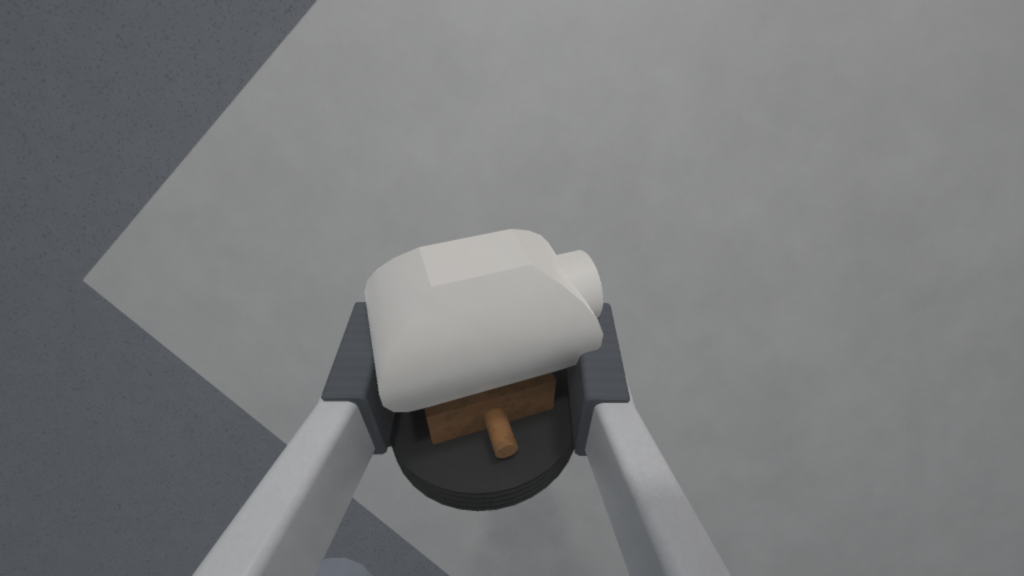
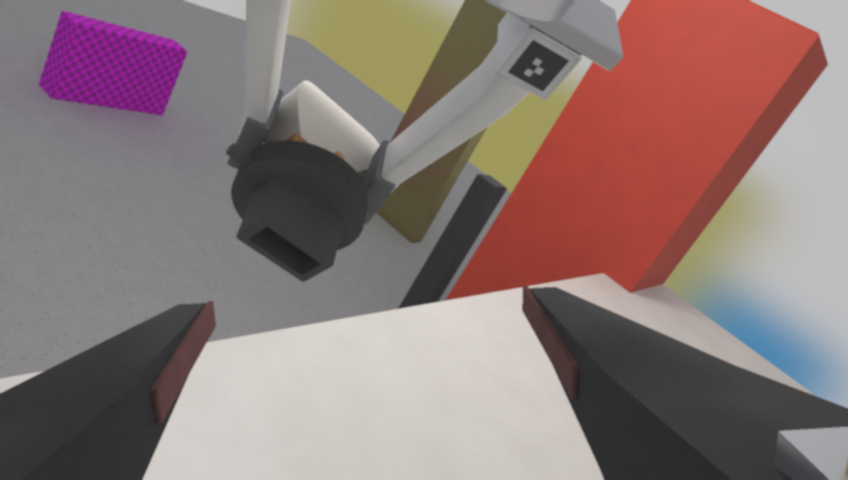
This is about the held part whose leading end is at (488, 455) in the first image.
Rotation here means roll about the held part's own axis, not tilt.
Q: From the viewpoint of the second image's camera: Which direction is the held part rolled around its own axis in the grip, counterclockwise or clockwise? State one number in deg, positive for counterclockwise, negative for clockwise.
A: -19

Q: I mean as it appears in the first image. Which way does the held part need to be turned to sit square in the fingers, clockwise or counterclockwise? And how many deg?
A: clockwise, 19°
